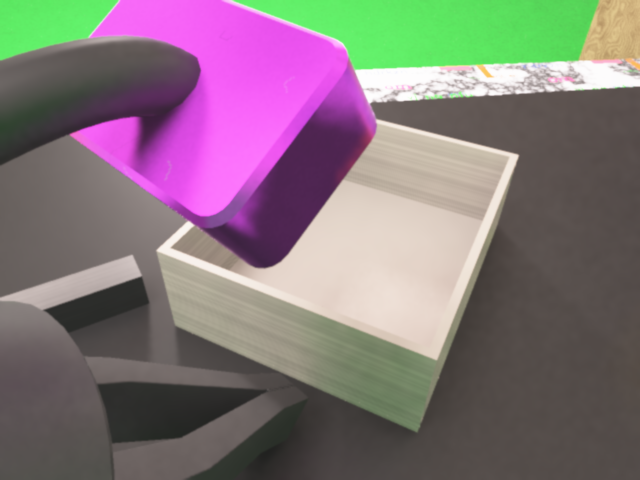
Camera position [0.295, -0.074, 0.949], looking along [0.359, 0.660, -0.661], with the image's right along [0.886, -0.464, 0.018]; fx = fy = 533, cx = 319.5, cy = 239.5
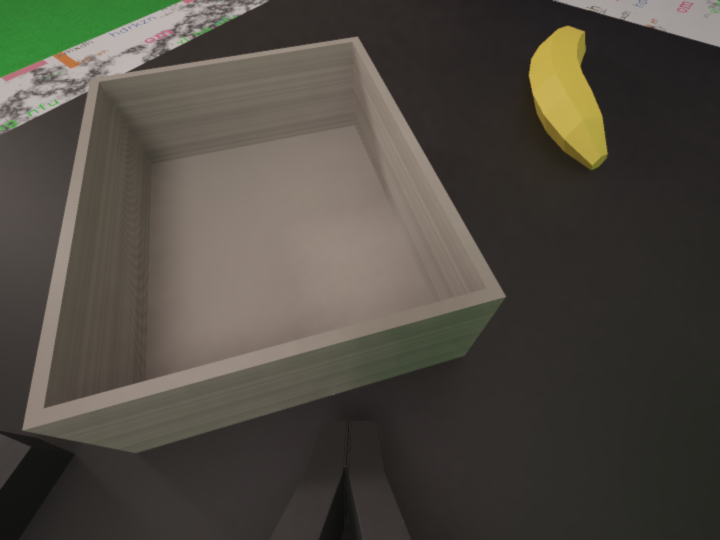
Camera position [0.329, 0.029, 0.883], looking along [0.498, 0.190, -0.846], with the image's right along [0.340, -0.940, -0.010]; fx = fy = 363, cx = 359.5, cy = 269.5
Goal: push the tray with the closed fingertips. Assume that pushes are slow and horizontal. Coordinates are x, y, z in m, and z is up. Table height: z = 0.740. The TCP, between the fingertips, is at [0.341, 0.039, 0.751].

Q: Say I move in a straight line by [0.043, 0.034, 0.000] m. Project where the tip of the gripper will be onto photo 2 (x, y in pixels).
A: [307, 305]

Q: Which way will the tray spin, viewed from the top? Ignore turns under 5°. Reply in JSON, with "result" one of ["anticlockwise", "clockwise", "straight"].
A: {"result": "straight"}

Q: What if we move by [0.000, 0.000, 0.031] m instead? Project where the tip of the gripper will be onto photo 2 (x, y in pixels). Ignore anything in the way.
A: [345, 432]

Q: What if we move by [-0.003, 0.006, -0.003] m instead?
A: [329, 451]
